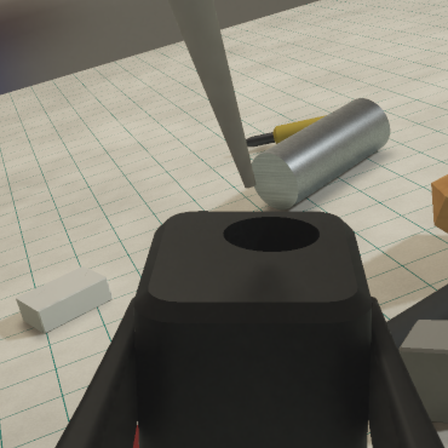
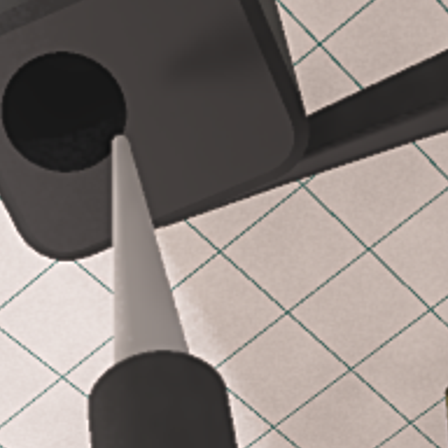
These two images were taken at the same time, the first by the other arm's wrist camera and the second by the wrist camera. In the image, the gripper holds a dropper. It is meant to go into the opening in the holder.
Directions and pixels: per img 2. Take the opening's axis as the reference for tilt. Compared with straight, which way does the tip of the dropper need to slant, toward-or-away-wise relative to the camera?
Away from the camera

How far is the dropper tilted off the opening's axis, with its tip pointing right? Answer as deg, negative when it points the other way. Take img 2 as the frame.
-7

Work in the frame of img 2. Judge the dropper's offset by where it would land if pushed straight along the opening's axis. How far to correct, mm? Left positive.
7 mm
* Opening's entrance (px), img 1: [271, 233]
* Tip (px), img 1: [250, 186]
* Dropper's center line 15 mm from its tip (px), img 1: [219, 89]
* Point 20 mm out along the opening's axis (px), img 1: [271, 108]
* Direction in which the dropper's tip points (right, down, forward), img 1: [0.29, 0.93, 0.22]
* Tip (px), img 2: [120, 141]
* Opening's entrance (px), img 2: [64, 112]
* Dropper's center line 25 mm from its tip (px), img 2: [139, 276]
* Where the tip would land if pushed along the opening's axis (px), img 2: [121, 116]
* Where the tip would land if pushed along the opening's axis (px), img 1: [250, 248]

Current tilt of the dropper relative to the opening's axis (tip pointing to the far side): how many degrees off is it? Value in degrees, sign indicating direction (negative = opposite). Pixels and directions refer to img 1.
-2

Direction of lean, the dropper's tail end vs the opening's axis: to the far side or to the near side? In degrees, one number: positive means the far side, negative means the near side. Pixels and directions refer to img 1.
2
